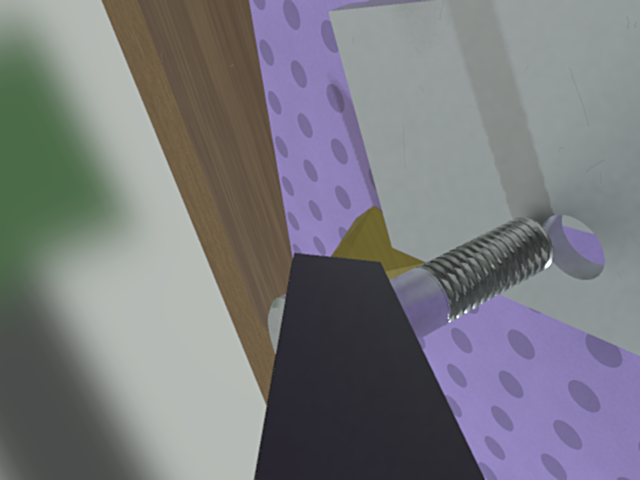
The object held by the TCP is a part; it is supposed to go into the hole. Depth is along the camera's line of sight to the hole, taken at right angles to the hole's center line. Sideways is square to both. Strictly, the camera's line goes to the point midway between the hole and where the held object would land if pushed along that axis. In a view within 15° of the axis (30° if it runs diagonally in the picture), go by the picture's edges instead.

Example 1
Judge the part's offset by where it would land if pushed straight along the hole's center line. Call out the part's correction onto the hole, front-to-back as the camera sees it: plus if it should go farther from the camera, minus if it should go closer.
-4.0 mm

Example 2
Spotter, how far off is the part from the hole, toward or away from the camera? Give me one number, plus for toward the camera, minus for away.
-4.0 mm

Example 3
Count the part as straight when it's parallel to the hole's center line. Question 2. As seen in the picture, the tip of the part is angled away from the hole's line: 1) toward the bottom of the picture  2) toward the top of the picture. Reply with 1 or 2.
1

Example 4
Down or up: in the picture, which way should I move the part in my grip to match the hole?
down

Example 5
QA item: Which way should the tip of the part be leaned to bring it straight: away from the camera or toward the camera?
The tip should be leaned 4.3° toward the camera.
